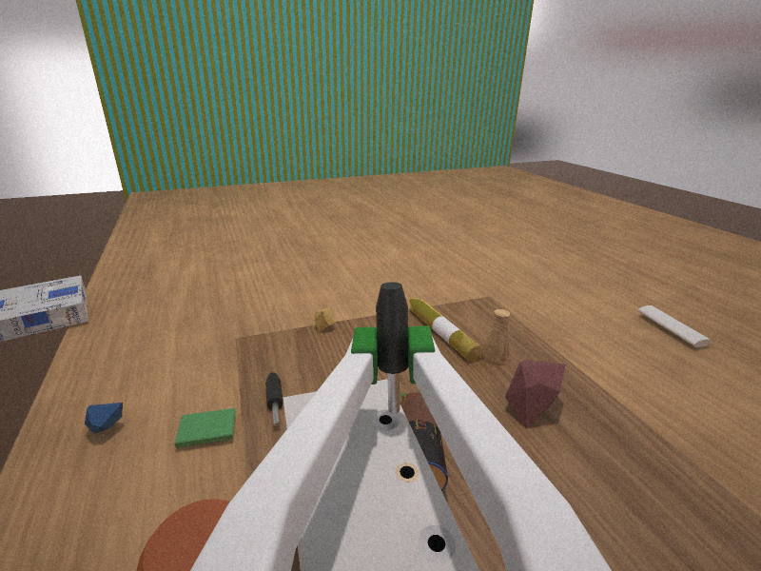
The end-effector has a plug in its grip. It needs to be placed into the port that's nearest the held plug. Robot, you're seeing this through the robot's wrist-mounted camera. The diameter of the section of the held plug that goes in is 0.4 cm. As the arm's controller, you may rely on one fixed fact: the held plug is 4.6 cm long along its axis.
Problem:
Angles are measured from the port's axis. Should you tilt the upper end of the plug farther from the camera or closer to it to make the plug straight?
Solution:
closer
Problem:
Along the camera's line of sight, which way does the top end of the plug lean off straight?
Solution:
Away from the camera
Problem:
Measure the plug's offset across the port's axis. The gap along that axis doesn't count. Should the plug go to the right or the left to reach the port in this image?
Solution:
The left
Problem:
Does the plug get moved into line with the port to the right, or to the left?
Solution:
left
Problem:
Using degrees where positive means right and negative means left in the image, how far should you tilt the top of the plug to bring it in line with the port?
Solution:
3°
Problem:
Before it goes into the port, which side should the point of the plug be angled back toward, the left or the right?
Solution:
It should be angled back toward the left.
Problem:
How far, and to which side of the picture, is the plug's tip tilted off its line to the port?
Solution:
3° to the right
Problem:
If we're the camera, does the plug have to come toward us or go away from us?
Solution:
toward us
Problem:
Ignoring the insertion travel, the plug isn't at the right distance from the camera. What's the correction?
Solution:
Bring it closer to the camera.
